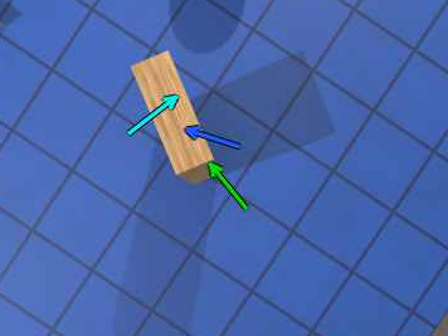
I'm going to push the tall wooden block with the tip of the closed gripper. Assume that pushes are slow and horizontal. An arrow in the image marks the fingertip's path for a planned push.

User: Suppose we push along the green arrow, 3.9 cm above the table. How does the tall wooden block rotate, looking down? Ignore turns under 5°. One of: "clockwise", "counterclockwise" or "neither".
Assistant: neither
